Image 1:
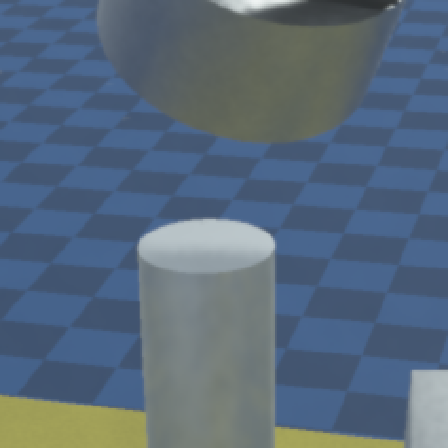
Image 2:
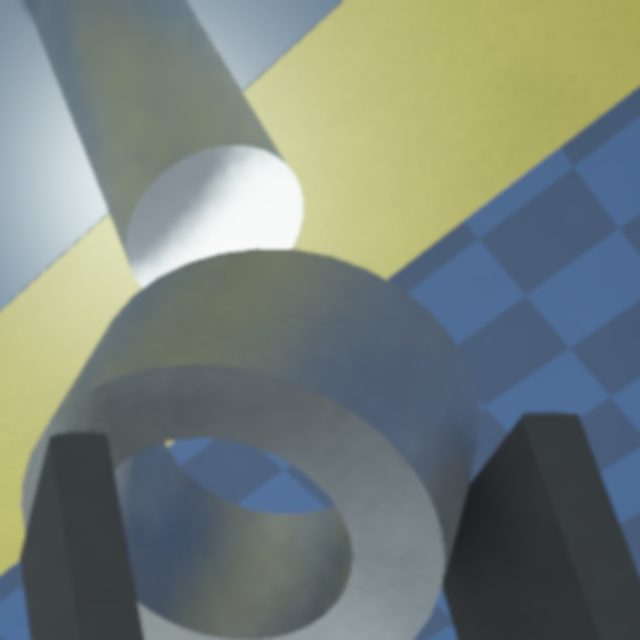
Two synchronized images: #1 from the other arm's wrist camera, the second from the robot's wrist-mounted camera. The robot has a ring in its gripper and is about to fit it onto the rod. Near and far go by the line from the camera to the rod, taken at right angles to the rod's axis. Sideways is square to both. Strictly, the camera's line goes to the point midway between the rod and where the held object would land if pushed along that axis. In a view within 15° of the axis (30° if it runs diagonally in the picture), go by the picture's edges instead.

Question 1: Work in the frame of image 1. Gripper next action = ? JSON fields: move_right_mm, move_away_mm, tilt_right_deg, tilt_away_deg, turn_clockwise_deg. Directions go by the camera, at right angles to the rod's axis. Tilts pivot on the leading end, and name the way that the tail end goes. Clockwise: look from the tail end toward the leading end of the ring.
{"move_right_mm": -3.6, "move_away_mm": -1.7, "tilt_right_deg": -14, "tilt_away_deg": 26, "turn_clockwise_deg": 0}
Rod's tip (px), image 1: (206, 245)
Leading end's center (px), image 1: (235, 41)
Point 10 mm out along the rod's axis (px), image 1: (204, 161)
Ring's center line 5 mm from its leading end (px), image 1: (247, 5)
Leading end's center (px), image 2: (272, 420)
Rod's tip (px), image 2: (213, 229)
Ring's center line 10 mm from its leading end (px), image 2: (239, 496)
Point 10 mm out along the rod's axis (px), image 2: (243, 290)
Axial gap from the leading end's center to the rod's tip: 0.0227 m
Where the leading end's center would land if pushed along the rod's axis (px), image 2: (202, 270)
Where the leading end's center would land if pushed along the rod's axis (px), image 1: (238, 239)

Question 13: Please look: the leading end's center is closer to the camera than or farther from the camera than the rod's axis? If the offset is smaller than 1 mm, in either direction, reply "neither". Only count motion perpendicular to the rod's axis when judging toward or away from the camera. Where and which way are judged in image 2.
Farther

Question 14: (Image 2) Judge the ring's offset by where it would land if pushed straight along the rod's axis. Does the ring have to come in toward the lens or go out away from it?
in
